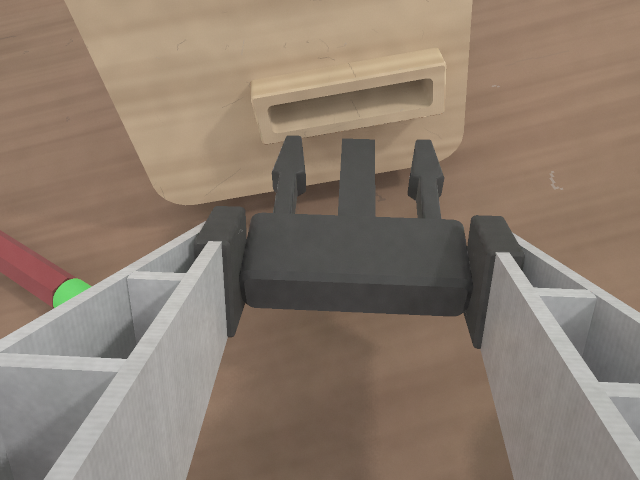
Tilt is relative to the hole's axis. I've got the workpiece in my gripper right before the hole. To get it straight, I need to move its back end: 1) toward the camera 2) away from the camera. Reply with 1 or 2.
2

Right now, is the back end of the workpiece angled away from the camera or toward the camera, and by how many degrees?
Toward the camera, 5 degrees

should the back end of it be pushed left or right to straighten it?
right

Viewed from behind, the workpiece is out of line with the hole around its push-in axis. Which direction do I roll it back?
Counterclockwise

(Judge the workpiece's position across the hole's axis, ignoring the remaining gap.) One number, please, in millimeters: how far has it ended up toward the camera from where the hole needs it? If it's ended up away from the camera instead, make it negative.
-6.9 mm

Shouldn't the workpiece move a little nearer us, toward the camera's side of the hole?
Yes

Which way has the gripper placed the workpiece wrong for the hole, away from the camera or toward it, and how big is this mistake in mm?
Away from the camera, 6.9 mm.
